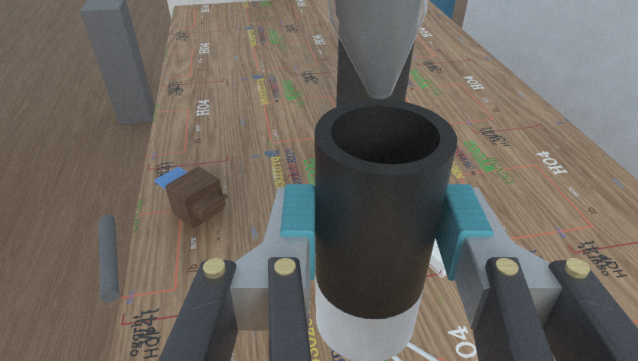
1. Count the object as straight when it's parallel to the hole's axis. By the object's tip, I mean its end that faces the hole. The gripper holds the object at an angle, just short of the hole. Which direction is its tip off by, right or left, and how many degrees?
Right, 7 degrees
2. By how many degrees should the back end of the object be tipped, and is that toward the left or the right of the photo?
7°, toward the right.
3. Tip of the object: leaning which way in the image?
Right
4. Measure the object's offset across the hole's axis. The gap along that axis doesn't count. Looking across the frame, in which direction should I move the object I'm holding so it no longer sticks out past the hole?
To the right.
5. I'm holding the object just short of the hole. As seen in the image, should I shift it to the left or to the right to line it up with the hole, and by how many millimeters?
To the right, 2.2 mm
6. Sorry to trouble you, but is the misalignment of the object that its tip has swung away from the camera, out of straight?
No
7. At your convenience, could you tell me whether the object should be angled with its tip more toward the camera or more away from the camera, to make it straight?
Away
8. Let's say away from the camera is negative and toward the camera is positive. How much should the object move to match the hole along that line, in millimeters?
+13.9 mm
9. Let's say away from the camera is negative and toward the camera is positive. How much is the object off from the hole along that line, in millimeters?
-13.9 mm
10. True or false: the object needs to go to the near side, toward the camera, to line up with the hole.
True
